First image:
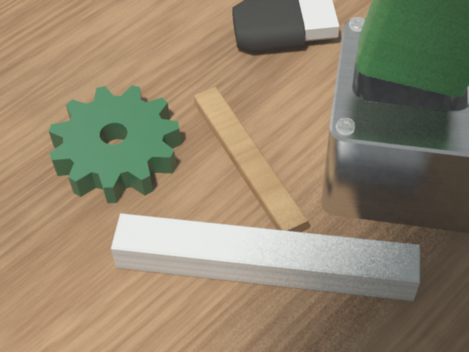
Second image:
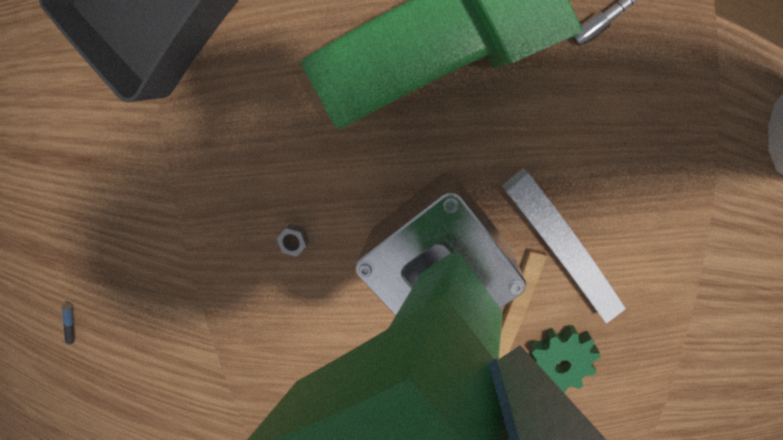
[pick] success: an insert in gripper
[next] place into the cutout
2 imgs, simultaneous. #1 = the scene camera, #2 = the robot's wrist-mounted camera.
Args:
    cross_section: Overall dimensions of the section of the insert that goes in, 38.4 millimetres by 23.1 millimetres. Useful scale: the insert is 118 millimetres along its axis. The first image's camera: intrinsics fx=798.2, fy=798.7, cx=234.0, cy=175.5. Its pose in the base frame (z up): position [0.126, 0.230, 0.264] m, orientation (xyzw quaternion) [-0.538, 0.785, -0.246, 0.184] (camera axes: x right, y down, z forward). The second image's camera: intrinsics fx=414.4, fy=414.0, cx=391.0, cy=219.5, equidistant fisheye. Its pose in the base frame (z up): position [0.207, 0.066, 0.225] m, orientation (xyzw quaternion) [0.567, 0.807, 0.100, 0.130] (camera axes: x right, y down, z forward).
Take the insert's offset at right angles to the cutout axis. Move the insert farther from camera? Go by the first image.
Yes
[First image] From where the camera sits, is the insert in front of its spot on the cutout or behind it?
in front
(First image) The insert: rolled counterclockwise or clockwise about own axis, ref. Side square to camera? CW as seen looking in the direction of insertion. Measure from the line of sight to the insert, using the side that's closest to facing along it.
Counterclockwise
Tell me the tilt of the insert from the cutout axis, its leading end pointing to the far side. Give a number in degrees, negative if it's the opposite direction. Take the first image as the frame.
-6.6
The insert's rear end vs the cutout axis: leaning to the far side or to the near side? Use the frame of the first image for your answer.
Far side
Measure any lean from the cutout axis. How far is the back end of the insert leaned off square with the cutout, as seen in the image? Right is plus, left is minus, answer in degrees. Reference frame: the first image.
8.9°
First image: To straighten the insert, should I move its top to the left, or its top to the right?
Top to the left
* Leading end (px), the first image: (410, 65)
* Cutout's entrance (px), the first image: (412, 78)
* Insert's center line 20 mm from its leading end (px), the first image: (430, 20)
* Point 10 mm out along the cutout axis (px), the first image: (416, 58)
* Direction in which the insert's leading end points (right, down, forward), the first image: [-0.16, 0.63, 0.76]
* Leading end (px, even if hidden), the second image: (461, 296)
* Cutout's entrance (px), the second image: (445, 287)
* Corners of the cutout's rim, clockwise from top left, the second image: (398, 271), (440, 241), (490, 301), (449, 328)
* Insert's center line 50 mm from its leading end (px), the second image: (442, 354)
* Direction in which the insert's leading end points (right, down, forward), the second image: [0.27, -0.24, 0.93]
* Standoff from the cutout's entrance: 13.5 mm
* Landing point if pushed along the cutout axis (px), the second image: (459, 282)
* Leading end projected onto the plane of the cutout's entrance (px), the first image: (404, 91)
